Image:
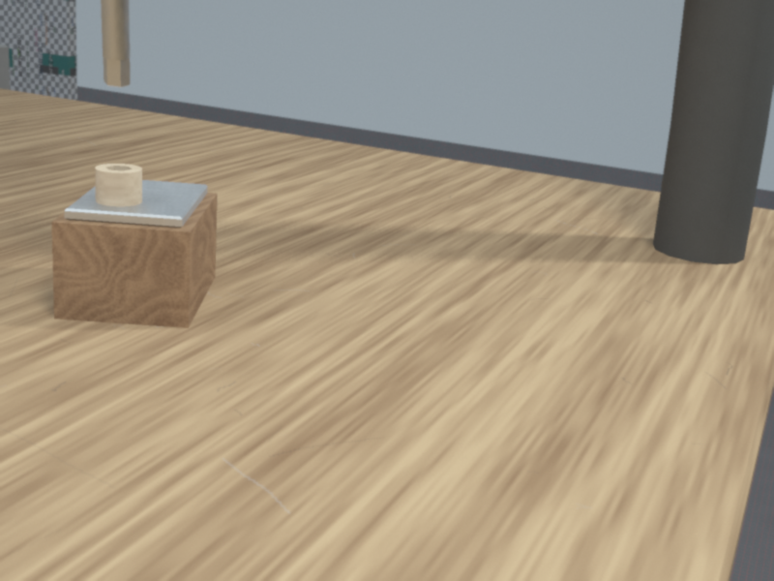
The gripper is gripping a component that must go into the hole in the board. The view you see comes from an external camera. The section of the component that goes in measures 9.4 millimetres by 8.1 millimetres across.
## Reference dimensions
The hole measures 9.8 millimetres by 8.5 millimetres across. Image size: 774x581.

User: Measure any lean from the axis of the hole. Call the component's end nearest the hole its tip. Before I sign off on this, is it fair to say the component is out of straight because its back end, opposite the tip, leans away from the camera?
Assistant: No
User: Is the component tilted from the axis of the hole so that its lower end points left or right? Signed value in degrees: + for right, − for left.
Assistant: 1
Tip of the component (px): (117, 84)
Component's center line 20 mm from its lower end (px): (115, 28)
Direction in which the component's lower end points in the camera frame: [-0.10, 0.88, 0.47]
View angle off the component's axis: 73°
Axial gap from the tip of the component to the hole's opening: 30.1 mm
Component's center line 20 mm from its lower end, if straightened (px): (116, 26)
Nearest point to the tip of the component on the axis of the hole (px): (118, 84)
